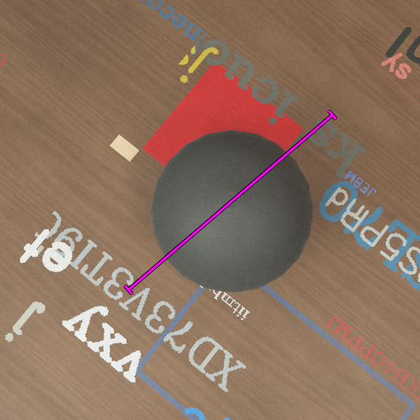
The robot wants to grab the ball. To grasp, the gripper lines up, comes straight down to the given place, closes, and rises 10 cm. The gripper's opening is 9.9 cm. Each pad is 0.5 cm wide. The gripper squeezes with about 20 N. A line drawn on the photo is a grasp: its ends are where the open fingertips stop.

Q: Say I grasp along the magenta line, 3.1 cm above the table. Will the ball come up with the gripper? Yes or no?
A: Yes
